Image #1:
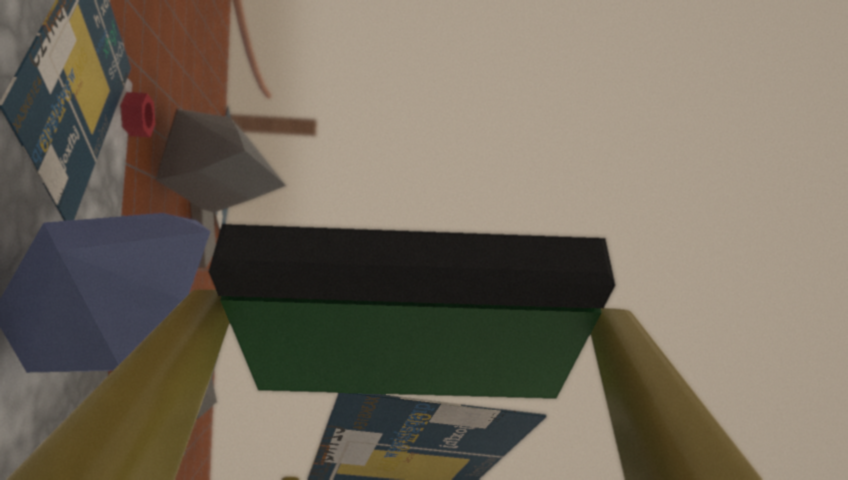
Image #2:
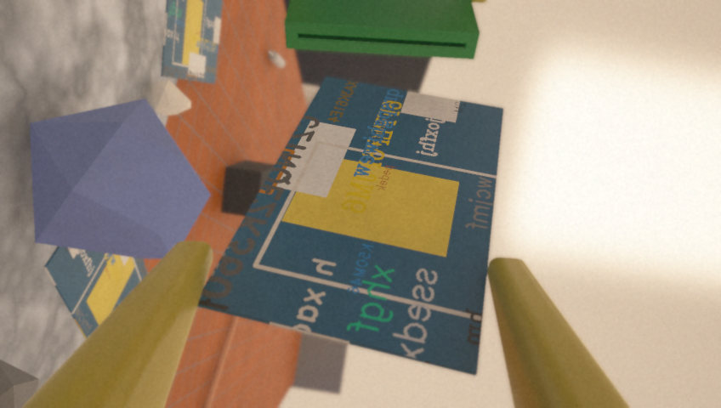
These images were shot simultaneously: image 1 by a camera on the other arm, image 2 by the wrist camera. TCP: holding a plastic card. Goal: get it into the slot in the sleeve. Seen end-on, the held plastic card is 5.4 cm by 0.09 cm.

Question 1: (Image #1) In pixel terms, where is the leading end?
(446, 403)
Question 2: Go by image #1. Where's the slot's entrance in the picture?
(409, 375)
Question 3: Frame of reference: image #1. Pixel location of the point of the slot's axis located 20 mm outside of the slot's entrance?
(407, 411)
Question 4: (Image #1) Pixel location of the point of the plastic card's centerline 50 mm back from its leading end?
(401, 466)
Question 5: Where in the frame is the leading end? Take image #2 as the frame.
(412, 92)
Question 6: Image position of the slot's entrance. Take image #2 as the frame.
(381, 41)
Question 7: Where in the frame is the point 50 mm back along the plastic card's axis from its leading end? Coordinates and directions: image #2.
(374, 206)
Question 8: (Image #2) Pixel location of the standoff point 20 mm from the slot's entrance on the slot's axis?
(381, 74)
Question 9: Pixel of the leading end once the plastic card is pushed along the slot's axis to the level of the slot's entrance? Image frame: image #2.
(410, 53)
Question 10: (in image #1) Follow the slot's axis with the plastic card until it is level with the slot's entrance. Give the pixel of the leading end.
(454, 360)
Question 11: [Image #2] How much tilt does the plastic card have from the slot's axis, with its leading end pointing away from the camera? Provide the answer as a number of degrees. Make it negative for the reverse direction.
2
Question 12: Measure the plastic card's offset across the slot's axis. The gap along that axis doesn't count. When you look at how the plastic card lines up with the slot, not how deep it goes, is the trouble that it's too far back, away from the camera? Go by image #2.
Yes
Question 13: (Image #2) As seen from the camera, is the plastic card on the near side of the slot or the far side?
far
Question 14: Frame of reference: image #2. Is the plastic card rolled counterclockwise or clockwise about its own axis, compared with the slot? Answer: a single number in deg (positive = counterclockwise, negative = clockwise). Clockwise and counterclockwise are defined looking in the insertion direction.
0
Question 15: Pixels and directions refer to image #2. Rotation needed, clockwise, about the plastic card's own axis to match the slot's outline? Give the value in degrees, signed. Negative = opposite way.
0
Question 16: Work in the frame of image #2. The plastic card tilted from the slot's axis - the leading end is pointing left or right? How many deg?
right, 12 degrees
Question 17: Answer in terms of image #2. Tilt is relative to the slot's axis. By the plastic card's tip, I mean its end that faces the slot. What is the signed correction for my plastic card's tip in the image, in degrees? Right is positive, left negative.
-12°
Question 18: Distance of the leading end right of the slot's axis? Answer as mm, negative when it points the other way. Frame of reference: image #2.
9.3
